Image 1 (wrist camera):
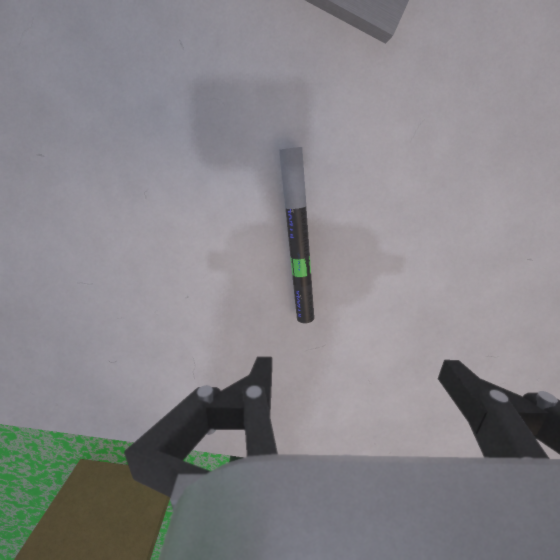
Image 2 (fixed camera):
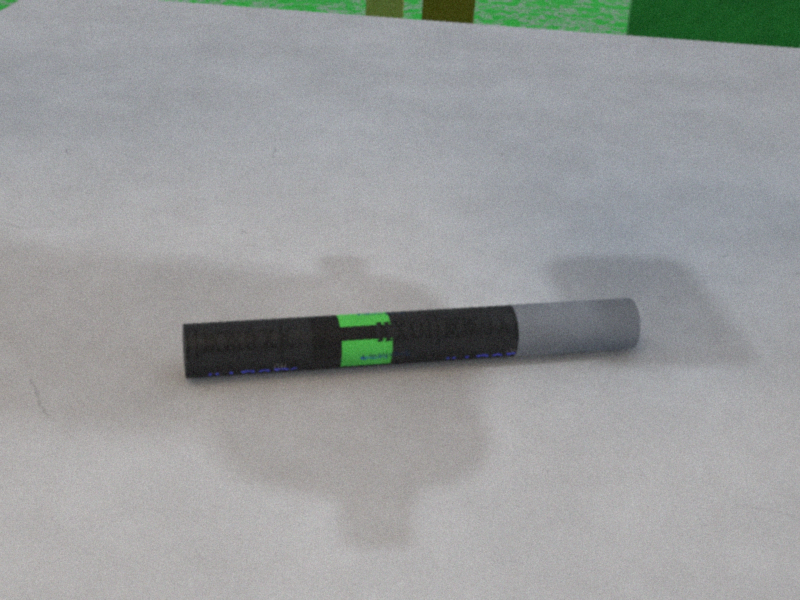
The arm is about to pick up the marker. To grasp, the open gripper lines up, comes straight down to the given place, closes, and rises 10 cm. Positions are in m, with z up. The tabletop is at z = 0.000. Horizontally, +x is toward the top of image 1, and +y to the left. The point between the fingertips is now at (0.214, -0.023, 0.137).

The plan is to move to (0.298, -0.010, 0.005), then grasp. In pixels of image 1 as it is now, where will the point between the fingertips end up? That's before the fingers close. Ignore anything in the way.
(305, 141)

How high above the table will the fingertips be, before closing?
0.005 m

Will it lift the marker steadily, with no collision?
No.
